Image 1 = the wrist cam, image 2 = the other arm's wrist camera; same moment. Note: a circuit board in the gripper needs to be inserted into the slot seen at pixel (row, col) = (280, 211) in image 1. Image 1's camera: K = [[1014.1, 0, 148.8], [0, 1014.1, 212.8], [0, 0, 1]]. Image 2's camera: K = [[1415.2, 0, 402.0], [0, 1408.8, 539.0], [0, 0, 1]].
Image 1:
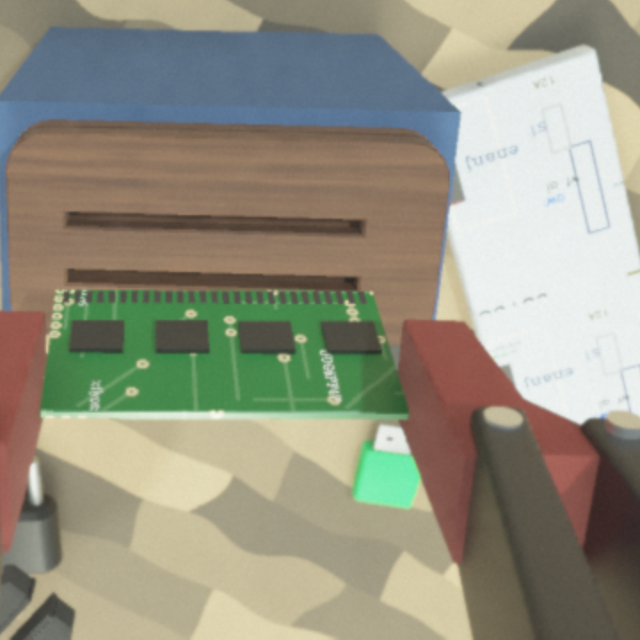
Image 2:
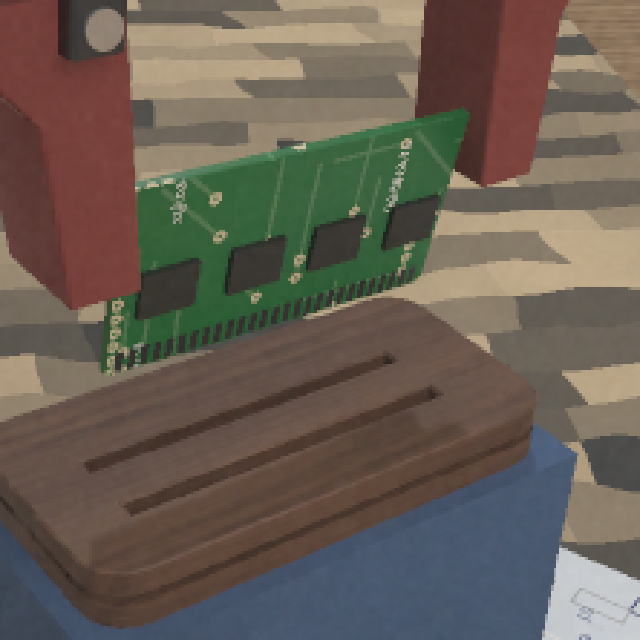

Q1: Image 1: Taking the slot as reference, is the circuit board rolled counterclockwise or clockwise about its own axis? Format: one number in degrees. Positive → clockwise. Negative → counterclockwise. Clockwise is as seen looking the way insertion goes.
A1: 0
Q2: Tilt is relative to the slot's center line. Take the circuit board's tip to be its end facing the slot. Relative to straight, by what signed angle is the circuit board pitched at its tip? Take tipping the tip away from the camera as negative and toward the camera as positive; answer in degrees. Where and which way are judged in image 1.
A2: +12°
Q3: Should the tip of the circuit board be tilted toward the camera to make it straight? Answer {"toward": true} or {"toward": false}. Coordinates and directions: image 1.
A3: {"toward": false}
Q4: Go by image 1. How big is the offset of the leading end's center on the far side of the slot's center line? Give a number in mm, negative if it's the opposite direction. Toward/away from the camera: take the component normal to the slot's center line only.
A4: -6
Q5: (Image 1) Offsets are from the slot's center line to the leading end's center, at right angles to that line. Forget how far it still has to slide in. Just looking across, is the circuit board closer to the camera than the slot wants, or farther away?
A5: closer
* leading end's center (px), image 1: [214, 293]
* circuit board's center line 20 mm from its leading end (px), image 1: [220, 367]
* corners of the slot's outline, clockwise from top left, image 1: [66, 269], [358, 277], [357, 292], [66, 283]
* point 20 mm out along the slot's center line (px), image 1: [214, 325]
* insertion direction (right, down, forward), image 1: [0.03, -0.34, 0.94]
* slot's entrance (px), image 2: [291, 444]
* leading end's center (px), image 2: [270, 323]
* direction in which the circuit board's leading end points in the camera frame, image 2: [-0.23, 0.64, 0.73]
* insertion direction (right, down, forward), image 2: [-0.07, 0.77, 0.64]
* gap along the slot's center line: 19 mm
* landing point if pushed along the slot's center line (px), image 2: [268, 427]
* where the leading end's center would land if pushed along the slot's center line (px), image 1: [211, 253]
